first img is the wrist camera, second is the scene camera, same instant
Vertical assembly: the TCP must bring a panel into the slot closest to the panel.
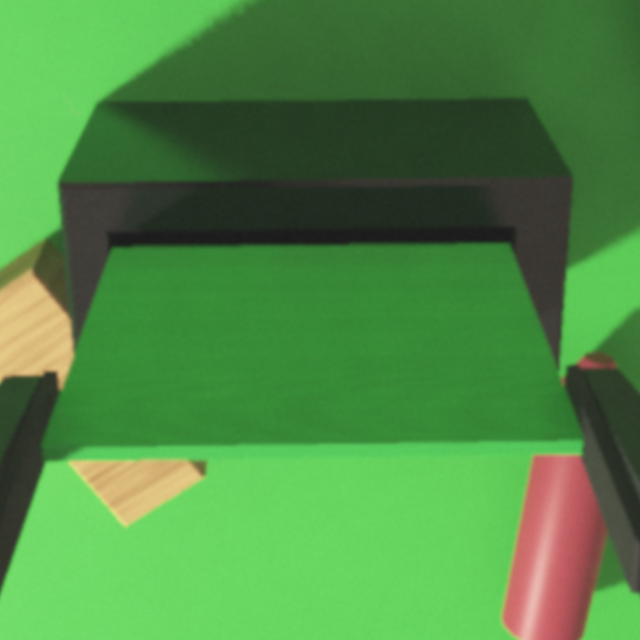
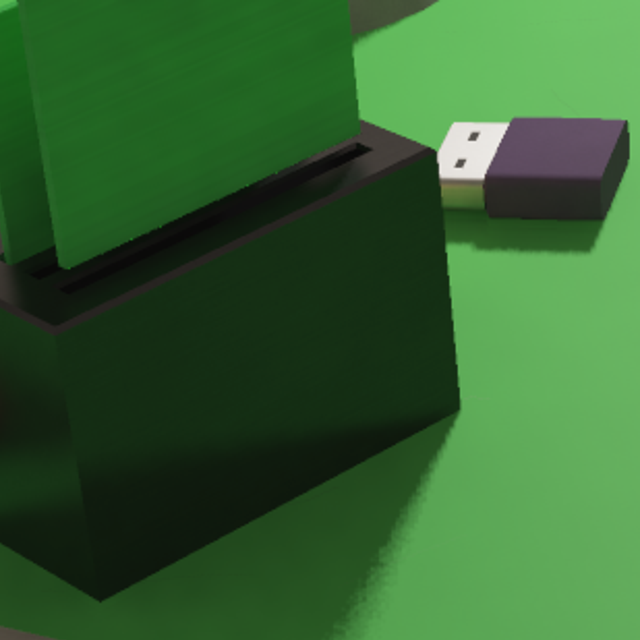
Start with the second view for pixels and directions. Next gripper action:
It's lined up and straight, so push it straight in.

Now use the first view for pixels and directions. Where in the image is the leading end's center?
(311, 251)

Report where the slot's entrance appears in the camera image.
(312, 242)

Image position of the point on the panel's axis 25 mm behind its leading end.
(312, 312)

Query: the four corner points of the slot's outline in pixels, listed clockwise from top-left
(111, 234), (512, 230), (510, 250), (112, 254)

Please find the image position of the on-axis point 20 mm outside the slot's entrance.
(314, 289)

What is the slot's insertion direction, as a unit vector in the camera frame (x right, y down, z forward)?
[-0.03, -0.45, 0.89]

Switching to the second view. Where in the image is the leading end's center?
(214, 198)

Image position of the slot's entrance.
(216, 215)

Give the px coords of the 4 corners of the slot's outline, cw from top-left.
(56, 285), (355, 144), (368, 149), (69, 292)

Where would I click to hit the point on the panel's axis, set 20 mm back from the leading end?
(199, 83)

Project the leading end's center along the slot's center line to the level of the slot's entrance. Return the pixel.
(216, 214)

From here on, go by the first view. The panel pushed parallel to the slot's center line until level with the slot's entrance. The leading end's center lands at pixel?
(311, 245)
